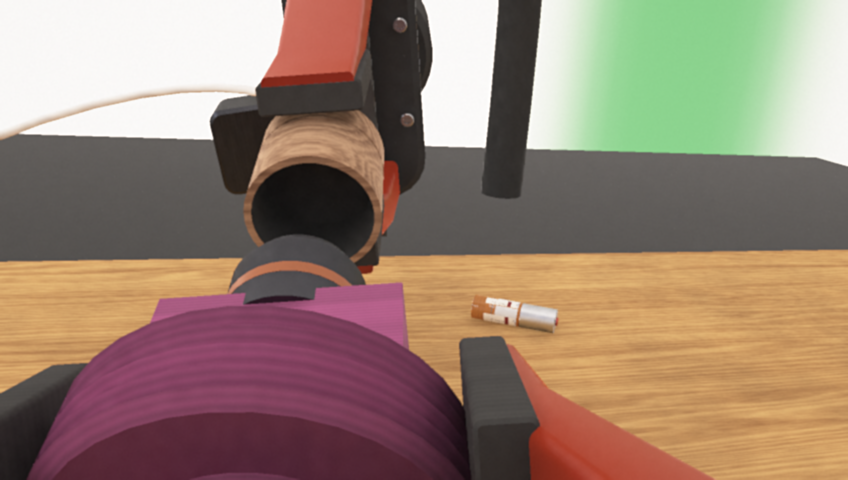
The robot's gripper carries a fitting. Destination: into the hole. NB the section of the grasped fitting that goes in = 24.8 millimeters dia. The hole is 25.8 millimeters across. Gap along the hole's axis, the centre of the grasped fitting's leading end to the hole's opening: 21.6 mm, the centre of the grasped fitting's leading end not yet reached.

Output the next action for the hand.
It's lined up and straight, so guide it straight in.
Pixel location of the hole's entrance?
(313, 216)
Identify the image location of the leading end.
(301, 279)
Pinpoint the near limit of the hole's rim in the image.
(322, 164)
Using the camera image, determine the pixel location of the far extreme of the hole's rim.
(305, 265)
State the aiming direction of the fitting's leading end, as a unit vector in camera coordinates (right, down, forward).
[-0.03, -0.57, 0.82]
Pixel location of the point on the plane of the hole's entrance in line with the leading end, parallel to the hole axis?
(312, 216)
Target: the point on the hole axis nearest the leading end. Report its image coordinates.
(302, 279)
